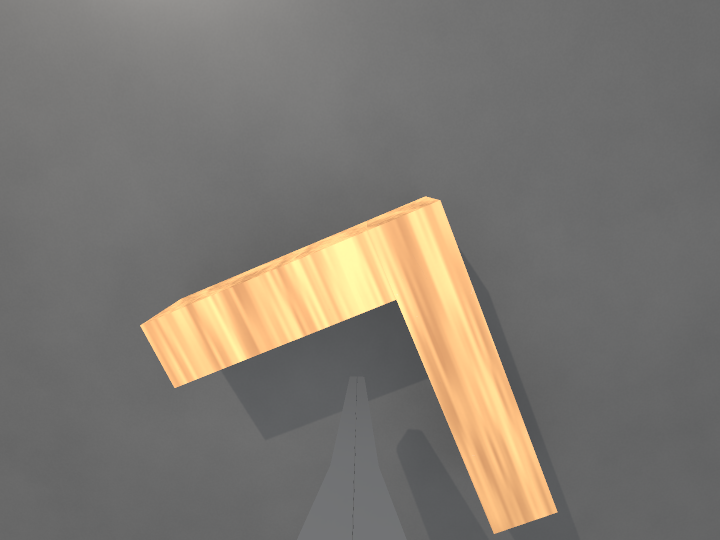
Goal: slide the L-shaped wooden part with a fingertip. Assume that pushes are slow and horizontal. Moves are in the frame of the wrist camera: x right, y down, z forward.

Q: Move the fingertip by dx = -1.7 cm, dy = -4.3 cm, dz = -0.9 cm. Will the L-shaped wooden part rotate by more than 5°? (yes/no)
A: yes

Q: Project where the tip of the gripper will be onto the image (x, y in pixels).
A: (301, 266)

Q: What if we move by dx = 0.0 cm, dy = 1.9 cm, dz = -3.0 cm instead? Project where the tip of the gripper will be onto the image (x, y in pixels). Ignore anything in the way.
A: (355, 499)

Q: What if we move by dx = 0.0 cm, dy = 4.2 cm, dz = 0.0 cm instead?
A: (357, 520)

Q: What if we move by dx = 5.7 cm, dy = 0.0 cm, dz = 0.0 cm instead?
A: (527, 393)

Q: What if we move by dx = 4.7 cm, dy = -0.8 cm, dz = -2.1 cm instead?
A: (520, 388)

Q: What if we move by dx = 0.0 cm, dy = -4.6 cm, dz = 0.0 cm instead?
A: (356, 255)
